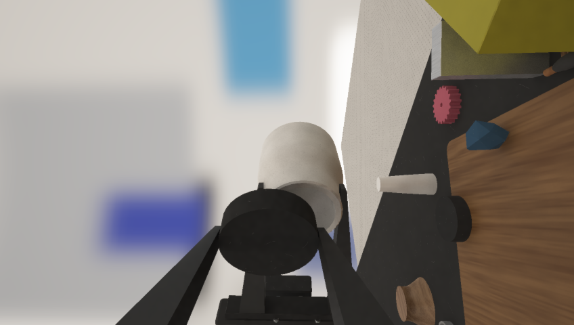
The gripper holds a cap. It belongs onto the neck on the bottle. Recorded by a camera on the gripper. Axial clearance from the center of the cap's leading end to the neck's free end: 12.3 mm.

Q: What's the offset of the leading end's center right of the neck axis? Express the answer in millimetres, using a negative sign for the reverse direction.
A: -20.9
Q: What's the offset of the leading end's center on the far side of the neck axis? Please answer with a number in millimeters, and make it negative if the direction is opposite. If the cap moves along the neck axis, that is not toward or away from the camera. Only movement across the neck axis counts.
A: -3.1
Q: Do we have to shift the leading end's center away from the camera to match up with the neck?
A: yes
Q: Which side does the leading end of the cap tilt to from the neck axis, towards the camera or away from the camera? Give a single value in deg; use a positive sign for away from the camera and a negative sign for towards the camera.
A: -3
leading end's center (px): (269, 223)
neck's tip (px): (302, 214)
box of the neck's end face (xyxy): [263, 183, 341, 241]
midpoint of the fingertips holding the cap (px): (269, 232)
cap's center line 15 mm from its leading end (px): (268, 243)
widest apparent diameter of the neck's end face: 77 px
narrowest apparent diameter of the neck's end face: 58 px
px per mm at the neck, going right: 1.5
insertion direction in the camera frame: [0.01, -0.53, 0.85]
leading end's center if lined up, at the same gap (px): (303, 227)
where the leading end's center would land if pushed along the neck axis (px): (270, 210)
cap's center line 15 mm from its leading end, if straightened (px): (267, 242)
